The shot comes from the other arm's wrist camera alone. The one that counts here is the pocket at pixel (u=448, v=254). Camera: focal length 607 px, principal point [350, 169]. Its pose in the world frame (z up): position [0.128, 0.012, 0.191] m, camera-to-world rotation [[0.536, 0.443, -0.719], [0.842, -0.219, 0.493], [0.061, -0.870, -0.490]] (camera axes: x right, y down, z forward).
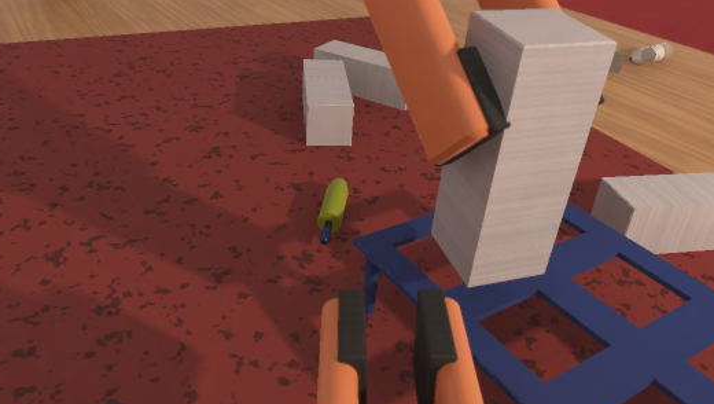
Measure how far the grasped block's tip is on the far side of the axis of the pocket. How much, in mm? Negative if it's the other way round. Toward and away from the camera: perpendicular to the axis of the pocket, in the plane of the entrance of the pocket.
-14.6

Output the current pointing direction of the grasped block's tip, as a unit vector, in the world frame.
[-0.04, 0.02, -1.00]

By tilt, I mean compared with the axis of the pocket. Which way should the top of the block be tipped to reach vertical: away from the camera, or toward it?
away

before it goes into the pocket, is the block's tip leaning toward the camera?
no

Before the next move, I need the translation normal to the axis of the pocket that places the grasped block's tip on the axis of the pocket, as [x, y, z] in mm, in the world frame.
[-18.2, 3.4, 0.0]

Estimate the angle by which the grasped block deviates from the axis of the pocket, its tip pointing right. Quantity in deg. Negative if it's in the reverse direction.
-1

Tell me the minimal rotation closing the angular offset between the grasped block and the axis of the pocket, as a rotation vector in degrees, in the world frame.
[-1, -3, 0]

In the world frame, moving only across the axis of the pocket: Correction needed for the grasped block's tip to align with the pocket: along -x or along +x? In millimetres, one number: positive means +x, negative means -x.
-18.2

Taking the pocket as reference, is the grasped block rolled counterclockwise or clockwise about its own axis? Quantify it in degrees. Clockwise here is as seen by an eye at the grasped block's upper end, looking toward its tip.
clockwise, 15 degrees

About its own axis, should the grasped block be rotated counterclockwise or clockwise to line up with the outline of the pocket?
counterclockwise

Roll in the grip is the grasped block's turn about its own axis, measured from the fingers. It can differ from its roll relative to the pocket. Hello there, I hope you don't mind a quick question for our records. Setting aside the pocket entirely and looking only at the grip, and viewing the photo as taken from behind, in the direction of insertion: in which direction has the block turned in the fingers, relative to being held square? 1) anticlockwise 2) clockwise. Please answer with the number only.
2
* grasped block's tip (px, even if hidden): [485, 254]
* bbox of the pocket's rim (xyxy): [391, 223, 506, 291]
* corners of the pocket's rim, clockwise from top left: [391, 244], [452, 223], [506, 265], [443, 291]
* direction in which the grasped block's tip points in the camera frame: [-0.07, 0.85, 0.53]
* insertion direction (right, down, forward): [-0.06, 0.87, 0.49]
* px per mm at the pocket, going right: 3.0
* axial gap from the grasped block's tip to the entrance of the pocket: 13.6 mm
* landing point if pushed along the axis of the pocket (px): [477, 288]
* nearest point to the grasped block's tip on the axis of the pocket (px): [454, 221]
